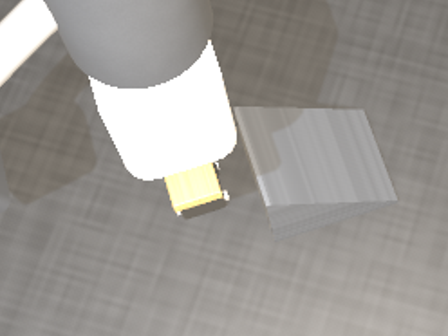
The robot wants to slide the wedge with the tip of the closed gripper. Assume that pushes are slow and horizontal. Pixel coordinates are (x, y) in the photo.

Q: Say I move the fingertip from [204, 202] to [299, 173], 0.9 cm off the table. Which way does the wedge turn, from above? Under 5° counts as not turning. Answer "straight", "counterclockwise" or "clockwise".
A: straight
